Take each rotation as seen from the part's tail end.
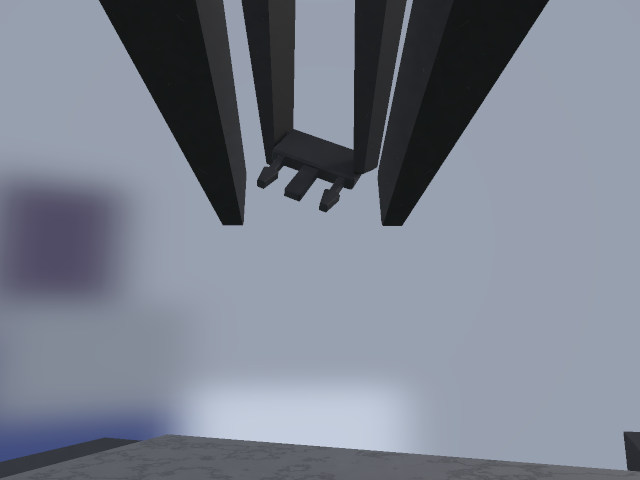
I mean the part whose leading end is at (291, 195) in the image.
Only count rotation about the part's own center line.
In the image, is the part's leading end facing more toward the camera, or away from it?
toward
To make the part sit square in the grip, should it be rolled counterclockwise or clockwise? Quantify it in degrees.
18 deg clockwise
